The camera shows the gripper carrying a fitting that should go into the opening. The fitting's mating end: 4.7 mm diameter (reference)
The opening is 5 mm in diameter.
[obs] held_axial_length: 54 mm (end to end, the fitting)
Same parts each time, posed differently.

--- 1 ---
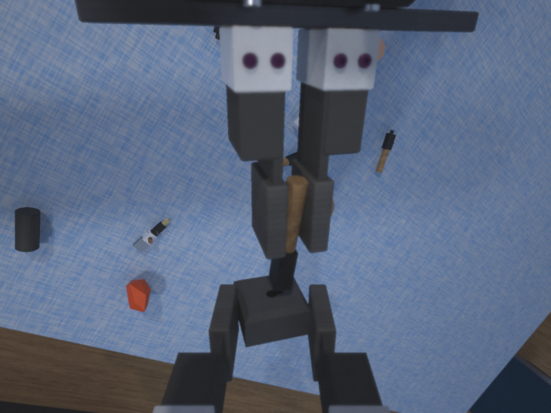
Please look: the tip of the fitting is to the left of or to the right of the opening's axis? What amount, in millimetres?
2.9 mm right

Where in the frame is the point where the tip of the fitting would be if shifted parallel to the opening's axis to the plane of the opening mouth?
[278, 295]

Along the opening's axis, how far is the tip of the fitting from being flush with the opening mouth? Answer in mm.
2.7 mm

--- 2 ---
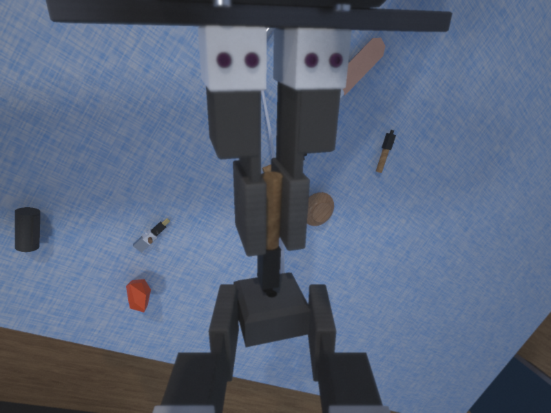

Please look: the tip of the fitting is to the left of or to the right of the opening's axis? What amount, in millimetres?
1.9 mm left

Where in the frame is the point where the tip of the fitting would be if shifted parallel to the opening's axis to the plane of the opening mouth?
[267, 294]

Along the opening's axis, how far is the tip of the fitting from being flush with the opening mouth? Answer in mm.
2.7 mm

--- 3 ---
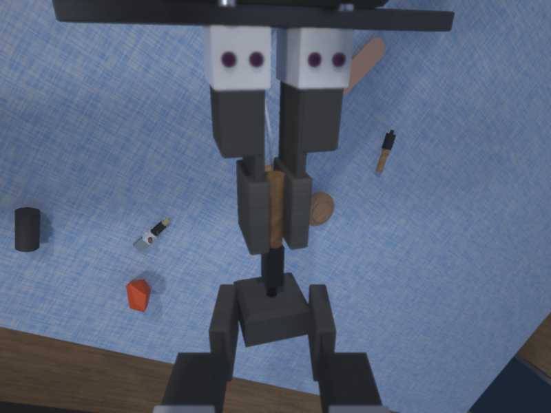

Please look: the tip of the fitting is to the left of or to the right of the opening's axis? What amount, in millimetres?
0.0 mm

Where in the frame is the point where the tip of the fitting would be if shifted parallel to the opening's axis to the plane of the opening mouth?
[271, 293]

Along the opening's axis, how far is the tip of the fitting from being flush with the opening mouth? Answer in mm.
2.8 mm

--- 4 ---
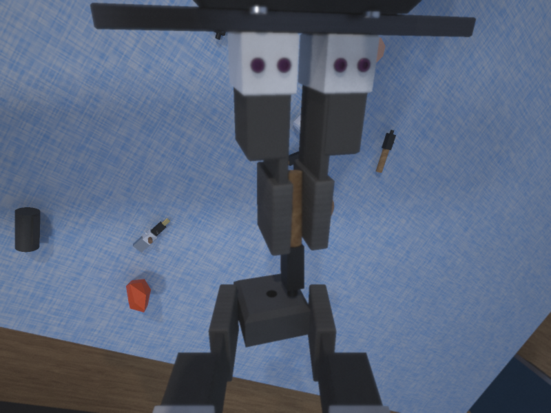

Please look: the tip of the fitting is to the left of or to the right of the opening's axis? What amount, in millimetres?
9.2 mm right

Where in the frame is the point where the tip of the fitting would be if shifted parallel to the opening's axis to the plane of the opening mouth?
[292, 298]

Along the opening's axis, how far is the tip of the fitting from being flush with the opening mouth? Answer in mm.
2.3 mm

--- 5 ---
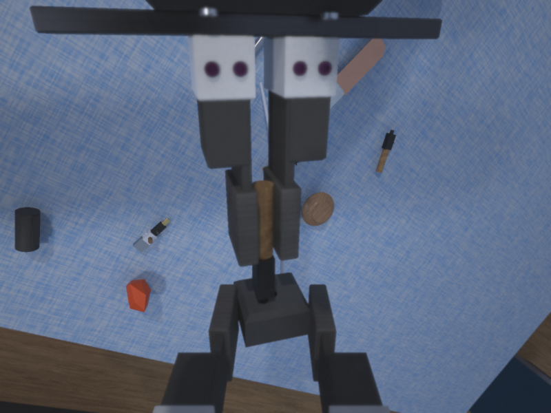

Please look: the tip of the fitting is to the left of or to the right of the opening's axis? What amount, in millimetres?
3.6 mm left

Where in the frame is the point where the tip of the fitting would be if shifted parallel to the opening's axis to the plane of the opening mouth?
[263, 300]

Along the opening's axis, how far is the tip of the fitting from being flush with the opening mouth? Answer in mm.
0.2 mm

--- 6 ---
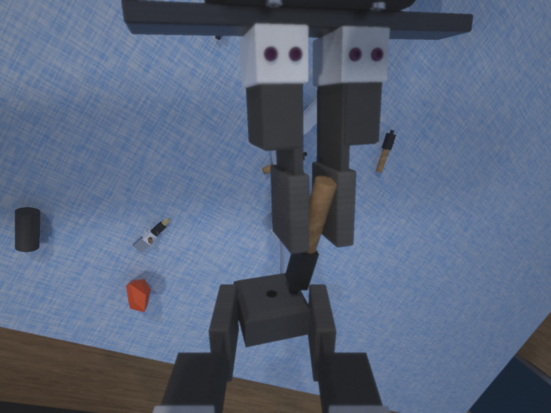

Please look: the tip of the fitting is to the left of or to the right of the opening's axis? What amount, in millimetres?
9.7 mm right

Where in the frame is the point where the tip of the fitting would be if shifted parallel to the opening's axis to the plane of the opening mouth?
[293, 295]

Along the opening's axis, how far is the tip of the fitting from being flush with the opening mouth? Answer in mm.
2.9 mm

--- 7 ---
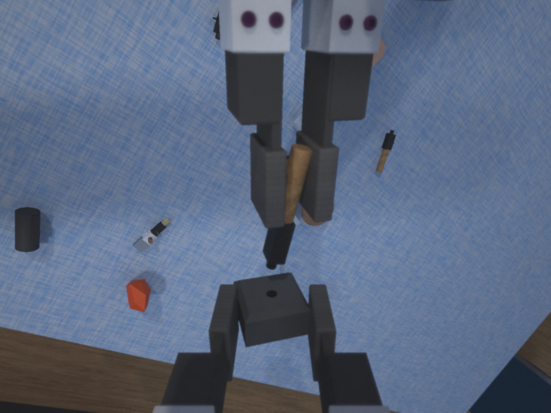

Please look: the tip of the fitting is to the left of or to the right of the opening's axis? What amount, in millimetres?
0.5 mm left

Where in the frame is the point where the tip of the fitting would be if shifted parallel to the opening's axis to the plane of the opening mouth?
[270, 291]

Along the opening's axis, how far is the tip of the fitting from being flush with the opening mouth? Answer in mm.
13.5 mm
